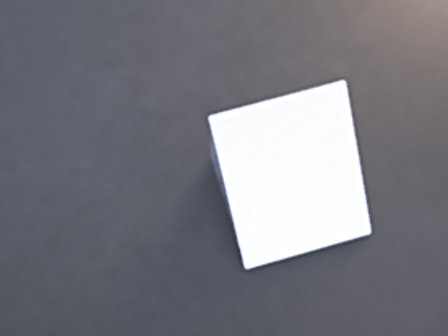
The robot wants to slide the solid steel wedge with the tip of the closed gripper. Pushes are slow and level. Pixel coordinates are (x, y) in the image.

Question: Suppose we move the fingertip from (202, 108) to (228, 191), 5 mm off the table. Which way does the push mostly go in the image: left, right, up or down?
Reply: down

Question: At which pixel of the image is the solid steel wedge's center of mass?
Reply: (286, 167)

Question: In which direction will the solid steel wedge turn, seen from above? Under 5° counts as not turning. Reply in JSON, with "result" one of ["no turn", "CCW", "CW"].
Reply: {"result": "CCW"}
